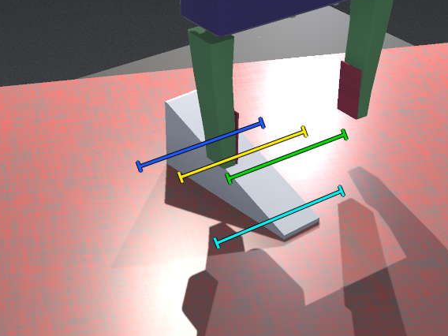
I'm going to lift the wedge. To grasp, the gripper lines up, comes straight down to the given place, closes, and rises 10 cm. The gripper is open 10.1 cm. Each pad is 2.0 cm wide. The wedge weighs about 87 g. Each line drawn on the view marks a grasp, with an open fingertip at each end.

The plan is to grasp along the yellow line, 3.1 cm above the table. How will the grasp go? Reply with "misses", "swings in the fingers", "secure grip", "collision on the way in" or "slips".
misses
